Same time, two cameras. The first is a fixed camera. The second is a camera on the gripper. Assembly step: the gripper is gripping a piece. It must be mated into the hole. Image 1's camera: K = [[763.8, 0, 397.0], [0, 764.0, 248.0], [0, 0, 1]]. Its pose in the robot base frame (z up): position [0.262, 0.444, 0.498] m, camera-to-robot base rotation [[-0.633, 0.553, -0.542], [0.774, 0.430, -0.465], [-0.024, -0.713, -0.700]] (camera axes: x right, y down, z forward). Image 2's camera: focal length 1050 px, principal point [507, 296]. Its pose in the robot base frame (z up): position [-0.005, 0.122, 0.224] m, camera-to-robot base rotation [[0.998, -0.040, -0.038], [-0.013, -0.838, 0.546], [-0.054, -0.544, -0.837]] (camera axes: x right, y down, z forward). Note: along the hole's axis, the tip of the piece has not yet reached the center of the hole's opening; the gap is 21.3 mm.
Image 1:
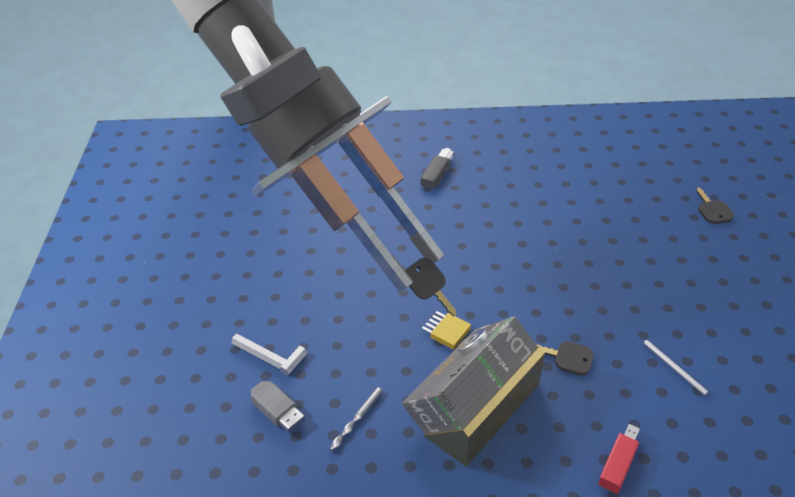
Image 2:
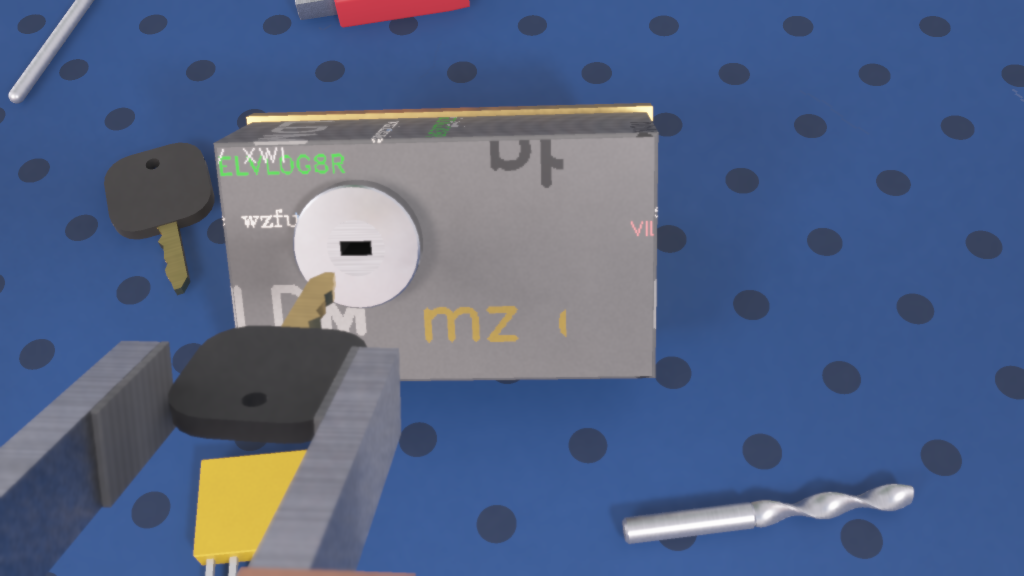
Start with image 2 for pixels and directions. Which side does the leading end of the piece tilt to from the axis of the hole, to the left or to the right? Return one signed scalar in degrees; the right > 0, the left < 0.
4
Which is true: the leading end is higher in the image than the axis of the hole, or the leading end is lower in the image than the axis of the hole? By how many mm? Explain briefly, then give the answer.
Leading end at [330, 278], hole at [355, 248]
Gap along the axis ≈ 21.3 mm
Pushed straight in, it lands at [351, 248]
Its miss has a component of 0.1 px toward the bottom of the picture
Scale that way ≈ 4.66 px/mm
Offset = 0.1 / 4.66 = 0.0 mm
So: 0.0 mm
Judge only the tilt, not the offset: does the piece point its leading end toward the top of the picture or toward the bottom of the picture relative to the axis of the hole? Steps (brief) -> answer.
Leading end at [330, 278]
30 mm back along its center line: [283, 361]
If it were straight, that would be at [292, 333]
The difference has a component of 29.4 px toward the bottom of the picture
At about 5.79 px/mm, that's 29.4 / 5.79 = 5.1 mm
Its tail end leans asin(5.1 / 30) = 10° that way, so its leading end points toward the top of the picture
So: up
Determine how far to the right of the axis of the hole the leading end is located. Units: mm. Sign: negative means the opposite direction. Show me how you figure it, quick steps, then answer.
Leading end at [330, 278], hole at [355, 248]
Gap along the axis ≈ 21.3 mm
Pushed straight in, it lands at [351, 248]
Its miss has a component of 4.0 px to the left
Scale that way ≈ 4.78 px/mm
Offset = 4.0 / 4.78 = 0.8 mm
So: -0.8
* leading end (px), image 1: [454, 315]
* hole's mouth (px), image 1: [471, 338]
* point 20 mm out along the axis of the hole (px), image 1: [455, 317]
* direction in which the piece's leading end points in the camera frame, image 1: [0.62, 0.77, -0.11]
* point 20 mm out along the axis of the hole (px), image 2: [336, 276]
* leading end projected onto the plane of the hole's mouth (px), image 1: [471, 338]
